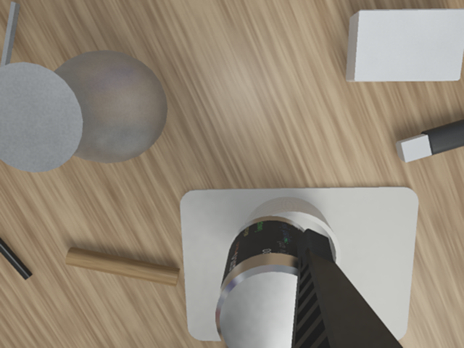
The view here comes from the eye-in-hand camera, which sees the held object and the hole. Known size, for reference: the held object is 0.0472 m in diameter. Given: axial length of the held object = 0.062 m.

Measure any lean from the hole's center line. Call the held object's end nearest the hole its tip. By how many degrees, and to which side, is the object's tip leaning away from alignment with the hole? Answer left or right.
2 degrees, right

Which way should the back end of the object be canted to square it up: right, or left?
It should be canted right.

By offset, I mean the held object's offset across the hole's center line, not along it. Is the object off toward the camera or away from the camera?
toward the camera

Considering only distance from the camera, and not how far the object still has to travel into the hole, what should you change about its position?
Move it farther from the camera

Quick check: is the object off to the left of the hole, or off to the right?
It's off to the left.

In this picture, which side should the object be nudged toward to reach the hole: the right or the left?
It should be nudged toward the right.

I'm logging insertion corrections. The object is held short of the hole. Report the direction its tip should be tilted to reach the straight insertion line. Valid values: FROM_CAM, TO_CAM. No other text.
TO_CAM

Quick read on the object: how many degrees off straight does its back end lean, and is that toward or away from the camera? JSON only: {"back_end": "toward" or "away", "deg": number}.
{"back_end": "toward", "deg": 2}

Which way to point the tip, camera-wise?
Toward the camera.
